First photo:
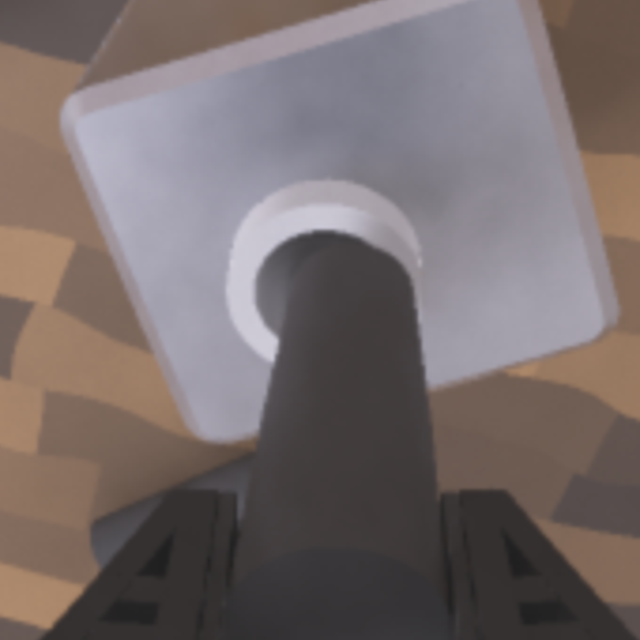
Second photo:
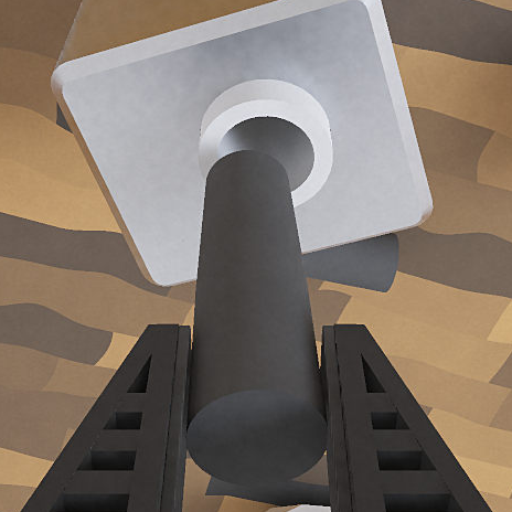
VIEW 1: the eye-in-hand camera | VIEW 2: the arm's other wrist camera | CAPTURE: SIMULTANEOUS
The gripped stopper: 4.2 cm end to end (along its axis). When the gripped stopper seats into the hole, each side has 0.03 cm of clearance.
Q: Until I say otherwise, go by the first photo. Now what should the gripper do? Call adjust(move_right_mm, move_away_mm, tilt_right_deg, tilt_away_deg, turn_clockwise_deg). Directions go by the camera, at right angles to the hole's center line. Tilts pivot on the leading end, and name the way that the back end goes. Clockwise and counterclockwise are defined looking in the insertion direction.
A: adjust(-2.4, 1.7, 2, 0, 0)
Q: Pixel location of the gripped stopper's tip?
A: (352, 297)
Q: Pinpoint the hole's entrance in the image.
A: (325, 293)
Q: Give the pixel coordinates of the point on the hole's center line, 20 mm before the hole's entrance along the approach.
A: (322, 414)
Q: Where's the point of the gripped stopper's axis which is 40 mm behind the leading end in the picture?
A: (337, 605)
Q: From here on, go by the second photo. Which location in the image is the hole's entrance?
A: (265, 158)
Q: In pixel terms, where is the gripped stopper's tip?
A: (247, 185)
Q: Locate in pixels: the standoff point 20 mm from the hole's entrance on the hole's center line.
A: (266, 251)
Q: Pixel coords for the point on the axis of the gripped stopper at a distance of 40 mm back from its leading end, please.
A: (257, 422)
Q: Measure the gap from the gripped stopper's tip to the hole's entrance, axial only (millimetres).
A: 3.9 mm
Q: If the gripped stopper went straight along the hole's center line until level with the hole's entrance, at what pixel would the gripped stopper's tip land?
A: (247, 168)
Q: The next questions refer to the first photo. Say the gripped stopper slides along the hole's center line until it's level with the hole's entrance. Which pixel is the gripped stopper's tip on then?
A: (351, 277)
